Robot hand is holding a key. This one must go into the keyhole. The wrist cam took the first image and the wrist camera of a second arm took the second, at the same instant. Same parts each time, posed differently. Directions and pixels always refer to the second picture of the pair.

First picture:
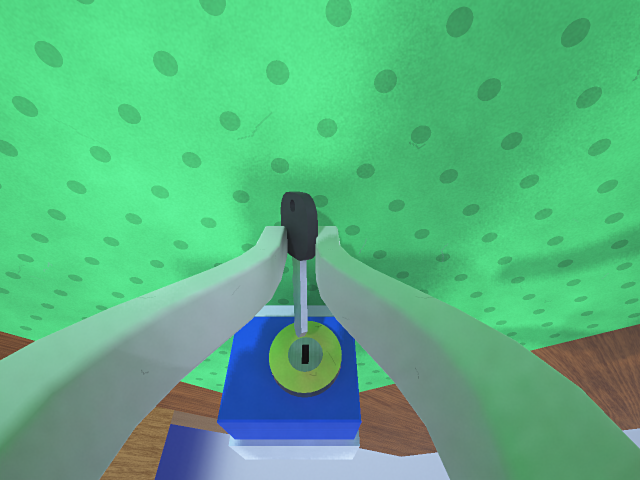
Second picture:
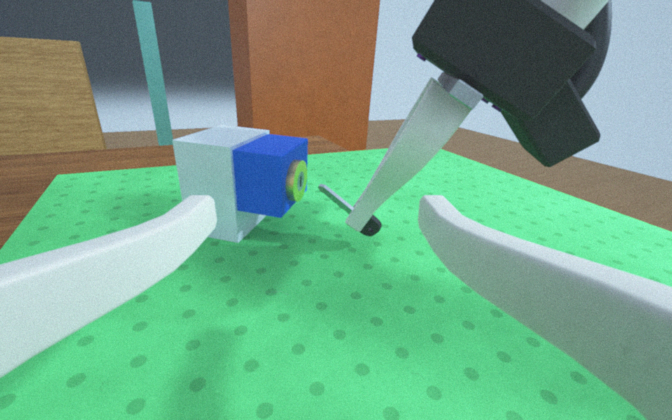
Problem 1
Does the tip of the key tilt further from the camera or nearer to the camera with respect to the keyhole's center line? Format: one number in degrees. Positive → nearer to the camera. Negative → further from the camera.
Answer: 14

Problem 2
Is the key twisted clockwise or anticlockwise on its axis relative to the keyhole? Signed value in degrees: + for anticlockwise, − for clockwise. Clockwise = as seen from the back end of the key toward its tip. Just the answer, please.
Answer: 28

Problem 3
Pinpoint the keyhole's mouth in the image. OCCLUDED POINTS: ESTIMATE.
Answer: (300, 181)

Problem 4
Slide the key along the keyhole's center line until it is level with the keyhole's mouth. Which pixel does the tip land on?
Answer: (301, 182)

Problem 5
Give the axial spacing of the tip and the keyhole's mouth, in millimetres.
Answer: 12.0

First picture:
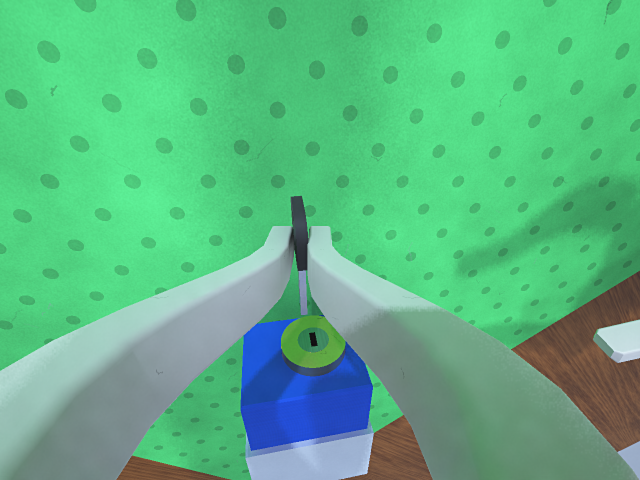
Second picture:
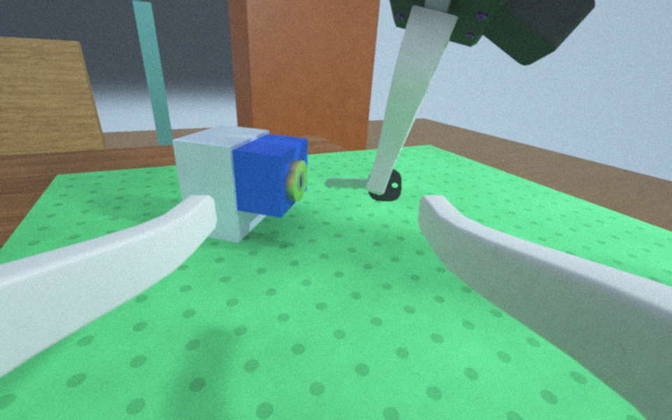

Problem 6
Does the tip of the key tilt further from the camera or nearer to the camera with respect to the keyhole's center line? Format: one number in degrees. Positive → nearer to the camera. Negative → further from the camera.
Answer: -2

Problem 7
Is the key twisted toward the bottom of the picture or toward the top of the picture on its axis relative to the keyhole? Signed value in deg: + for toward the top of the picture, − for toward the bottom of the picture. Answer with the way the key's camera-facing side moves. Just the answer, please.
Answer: 1

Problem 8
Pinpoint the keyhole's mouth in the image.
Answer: (300, 181)

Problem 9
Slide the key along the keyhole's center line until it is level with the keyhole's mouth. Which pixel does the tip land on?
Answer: (302, 180)

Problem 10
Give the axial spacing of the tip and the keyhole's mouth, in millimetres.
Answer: 15.4

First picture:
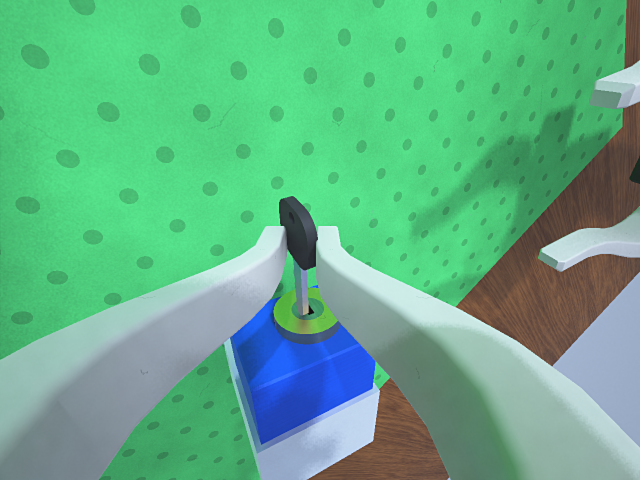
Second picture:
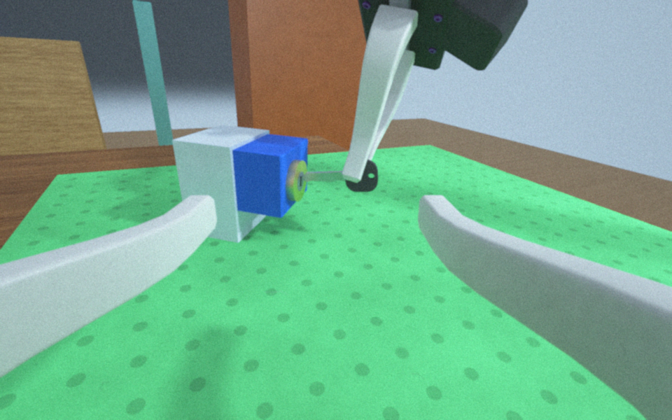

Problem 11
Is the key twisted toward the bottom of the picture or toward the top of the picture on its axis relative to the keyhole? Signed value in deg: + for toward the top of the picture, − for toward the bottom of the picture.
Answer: -2

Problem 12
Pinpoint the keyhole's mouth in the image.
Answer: (300, 181)

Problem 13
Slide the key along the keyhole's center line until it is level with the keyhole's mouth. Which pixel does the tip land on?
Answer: (302, 177)

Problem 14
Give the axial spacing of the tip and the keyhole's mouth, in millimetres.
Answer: 0.4
